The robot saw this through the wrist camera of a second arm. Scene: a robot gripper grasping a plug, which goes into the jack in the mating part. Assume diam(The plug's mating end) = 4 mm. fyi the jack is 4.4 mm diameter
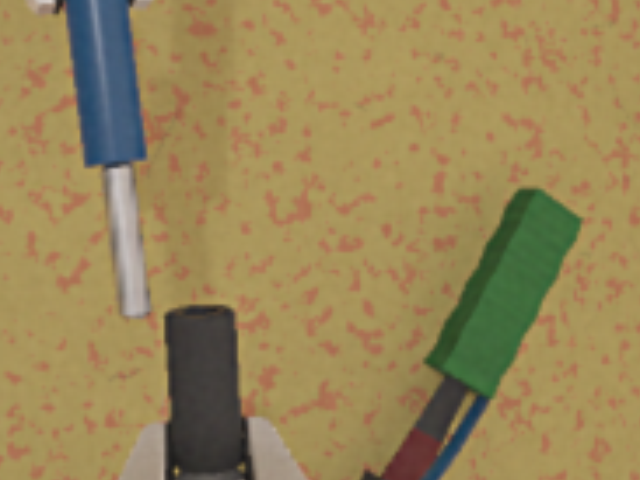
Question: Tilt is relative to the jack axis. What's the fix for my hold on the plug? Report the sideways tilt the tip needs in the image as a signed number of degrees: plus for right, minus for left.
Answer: -3.5°
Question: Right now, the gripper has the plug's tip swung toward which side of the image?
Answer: Right
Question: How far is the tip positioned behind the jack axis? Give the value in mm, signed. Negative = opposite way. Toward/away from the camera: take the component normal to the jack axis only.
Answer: -2.9
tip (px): (135, 317)
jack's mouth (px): (199, 311)
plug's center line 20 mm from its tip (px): (113, 146)
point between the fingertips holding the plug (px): (94, 6)
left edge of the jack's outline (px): (180, 312)
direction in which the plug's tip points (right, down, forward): [0.13, 0.99, 0.04]
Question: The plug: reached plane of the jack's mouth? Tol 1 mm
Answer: yes
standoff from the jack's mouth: 0.3 mm
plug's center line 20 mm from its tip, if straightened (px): (123, 145)
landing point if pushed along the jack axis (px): (136, 320)
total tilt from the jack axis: 7.9°
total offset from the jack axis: 8.0 mm
